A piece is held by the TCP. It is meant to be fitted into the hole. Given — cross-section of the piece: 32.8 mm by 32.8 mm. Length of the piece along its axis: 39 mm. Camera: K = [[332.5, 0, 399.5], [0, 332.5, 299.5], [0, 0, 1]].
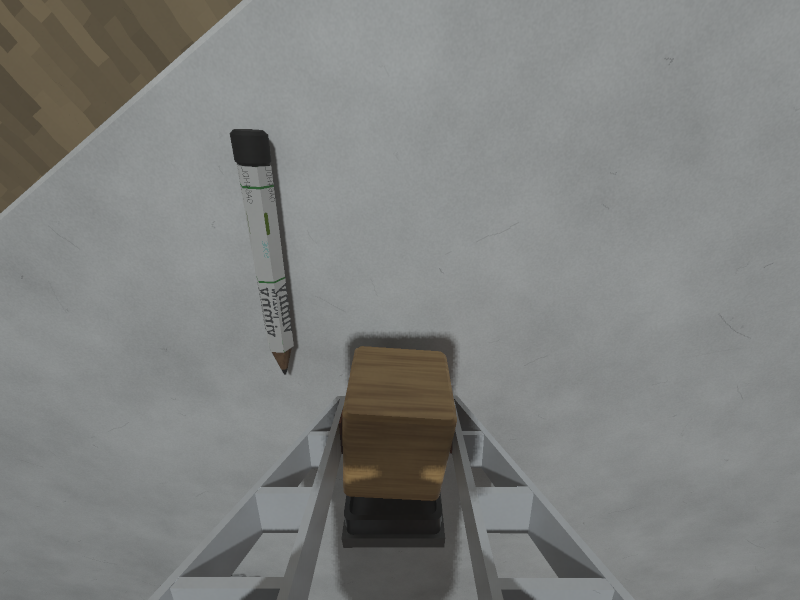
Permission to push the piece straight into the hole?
No. Tilt the piece's rear end 5° left, pivoting on its leading end. Move the piece 4.3 mm away from the camera. Then slide it straight in.
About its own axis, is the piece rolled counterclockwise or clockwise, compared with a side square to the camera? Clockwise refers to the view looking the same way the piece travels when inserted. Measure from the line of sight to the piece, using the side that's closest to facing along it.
Counterclockwise
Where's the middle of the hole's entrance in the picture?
(393, 472)
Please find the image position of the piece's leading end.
(392, 456)
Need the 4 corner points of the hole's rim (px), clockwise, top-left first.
(358, 438), (430, 438), (437, 514), (348, 515)
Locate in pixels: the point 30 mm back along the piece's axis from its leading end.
(398, 399)
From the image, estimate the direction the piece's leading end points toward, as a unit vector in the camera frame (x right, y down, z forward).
[-0.08, 0.86, 0.50]
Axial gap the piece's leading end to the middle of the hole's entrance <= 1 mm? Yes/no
No
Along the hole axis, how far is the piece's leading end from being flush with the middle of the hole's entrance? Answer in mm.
16.8 mm
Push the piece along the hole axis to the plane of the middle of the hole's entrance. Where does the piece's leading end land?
(393, 482)
